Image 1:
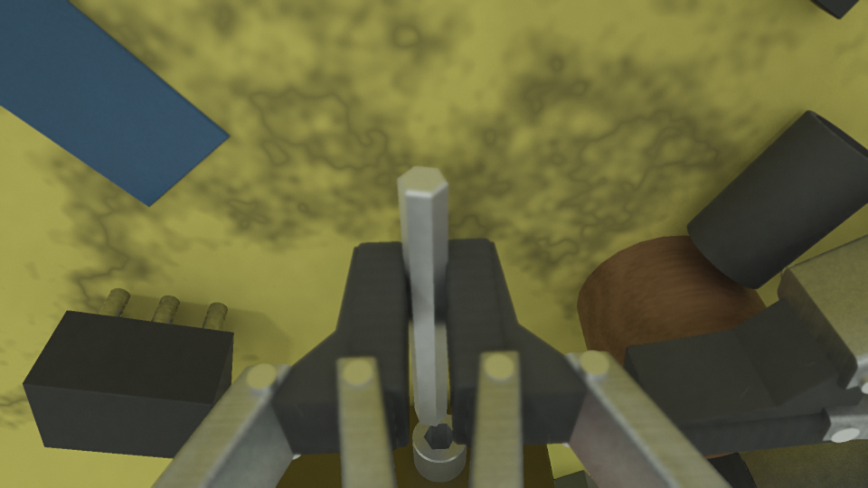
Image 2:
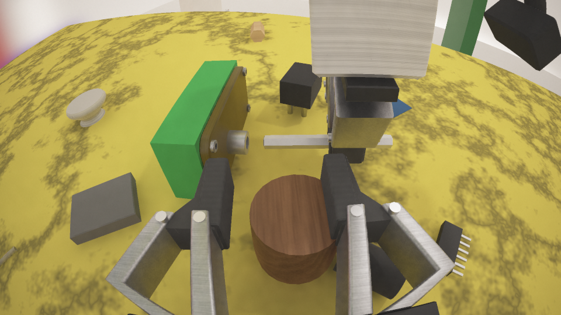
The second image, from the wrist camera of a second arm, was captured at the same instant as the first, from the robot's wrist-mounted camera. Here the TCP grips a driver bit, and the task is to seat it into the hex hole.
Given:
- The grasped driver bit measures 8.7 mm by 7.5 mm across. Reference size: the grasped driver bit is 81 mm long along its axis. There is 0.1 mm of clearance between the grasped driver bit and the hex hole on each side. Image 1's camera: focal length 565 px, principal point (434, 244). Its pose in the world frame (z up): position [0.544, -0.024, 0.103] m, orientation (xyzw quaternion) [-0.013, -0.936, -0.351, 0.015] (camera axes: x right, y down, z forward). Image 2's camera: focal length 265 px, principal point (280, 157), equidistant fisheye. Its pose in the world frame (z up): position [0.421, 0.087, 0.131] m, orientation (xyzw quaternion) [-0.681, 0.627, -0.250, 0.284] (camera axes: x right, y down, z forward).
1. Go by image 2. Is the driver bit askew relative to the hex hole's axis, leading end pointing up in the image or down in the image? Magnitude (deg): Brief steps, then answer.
Leading end at (264, 142)
50 mm back along its center line: (344, 141)
If it were straight, that would be at (343, 146)
The difference has a component of 4.8 px up in the image
At about 1.6 px/mm, that's 4.8 / 1.6 = 3.0 mm
Its back end leans asin(3.0 / 50) = 3° that way, so its leading end points down in the image
=> 3° down
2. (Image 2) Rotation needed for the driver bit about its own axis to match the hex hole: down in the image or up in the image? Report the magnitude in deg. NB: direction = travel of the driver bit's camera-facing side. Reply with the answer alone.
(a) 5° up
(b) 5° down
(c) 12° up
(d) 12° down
d
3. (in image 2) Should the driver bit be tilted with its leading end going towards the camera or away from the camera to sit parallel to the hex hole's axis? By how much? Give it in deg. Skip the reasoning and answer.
3° towards
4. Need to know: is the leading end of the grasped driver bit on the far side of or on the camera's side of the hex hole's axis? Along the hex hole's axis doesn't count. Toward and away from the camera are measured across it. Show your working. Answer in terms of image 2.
Image 2: leading end at (264, 142), hex hole at (247, 142)
Image 1: leading end at (430, 413), hex hole at (439, 436)
Let g be the gap along the axis, d the offset away from image 2's camera, and s the offset downward in image 2
s ≈ -0.9 mm
In image 2 it looks 10.7 mm out along the axis: 0.98 g + 0.2 d = 10.7
In image 1 it looks -2.3 mm across the axis (right is positive): -0.76 d + 0.65 s = -2.3
Solving: g = 10.5 mm, d = 2.3 mm
=> Far side
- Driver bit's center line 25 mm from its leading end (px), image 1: (429, 362)
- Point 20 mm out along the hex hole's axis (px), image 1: (439, 394)
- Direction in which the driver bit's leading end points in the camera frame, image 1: [0.01, 0.70, 0.72]
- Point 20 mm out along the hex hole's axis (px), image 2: (279, 144)
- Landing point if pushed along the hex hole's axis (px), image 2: (248, 141)
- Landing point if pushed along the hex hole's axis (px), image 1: (431, 433)
